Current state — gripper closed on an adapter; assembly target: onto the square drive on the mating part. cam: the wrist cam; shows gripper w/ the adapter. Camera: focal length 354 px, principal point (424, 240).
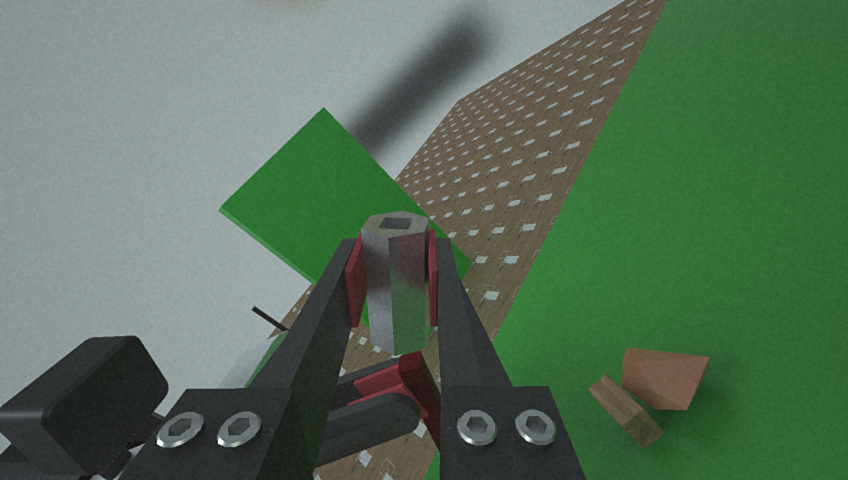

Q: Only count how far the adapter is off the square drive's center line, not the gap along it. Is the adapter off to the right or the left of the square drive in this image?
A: The right
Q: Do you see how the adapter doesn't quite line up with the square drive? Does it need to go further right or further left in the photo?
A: It needs to go further left.
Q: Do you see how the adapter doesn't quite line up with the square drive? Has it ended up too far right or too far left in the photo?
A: It's ended up too far right.
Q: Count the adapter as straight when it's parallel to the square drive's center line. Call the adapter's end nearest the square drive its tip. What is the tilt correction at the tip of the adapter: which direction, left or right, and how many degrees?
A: Right, 18°
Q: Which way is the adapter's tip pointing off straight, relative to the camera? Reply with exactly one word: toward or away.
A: away
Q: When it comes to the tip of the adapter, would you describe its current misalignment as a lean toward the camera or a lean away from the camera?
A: Away
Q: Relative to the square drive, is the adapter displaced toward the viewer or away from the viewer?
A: Toward the viewer
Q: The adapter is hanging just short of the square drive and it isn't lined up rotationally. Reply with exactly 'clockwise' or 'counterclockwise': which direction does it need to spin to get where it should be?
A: counterclockwise
